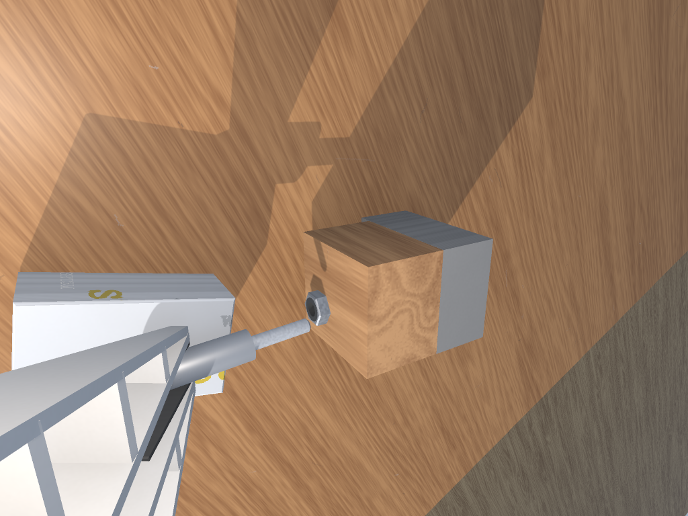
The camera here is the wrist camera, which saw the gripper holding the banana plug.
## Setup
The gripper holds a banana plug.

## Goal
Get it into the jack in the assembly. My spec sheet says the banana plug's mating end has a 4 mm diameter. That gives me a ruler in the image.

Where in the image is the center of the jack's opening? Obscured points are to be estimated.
[311, 309]

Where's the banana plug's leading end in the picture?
[308, 324]

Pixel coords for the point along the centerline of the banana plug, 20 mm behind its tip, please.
[242, 346]

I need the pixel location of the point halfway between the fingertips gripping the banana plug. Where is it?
[183, 358]

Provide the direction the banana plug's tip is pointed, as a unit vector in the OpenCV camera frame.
[0.84, -0.23, 0.50]

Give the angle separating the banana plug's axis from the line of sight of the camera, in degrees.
67

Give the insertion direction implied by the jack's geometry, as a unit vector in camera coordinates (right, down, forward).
[0.86, -0.18, 0.48]

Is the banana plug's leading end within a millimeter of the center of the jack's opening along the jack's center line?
No

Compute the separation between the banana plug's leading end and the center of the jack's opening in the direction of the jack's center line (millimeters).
6.1

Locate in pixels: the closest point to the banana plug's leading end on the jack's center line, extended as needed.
[293, 314]

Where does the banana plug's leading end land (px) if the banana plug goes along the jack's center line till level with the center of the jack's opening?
[326, 319]

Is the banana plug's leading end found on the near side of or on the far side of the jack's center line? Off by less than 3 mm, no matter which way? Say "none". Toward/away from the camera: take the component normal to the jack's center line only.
Near side

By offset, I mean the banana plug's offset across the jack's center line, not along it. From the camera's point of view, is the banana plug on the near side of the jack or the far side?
The near side.
